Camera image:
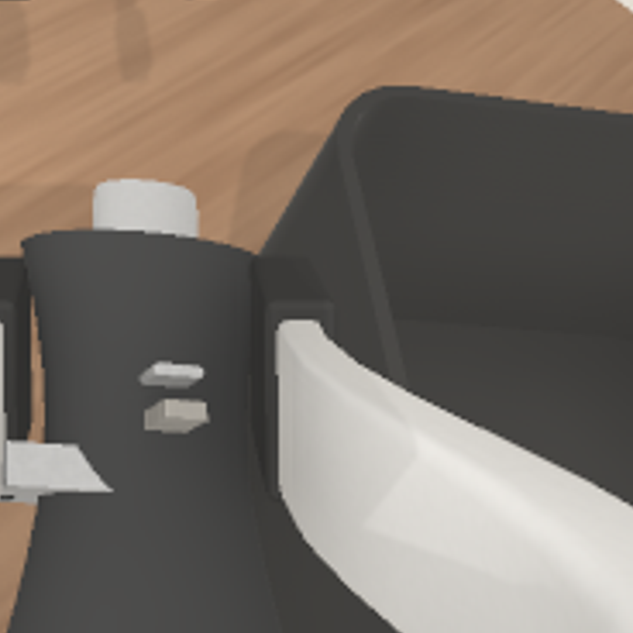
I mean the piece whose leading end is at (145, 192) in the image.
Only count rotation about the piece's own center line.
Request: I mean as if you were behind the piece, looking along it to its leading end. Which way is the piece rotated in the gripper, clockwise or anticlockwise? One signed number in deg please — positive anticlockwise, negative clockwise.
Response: -19
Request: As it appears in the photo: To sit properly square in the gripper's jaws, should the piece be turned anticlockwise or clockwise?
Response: Anticlockwise
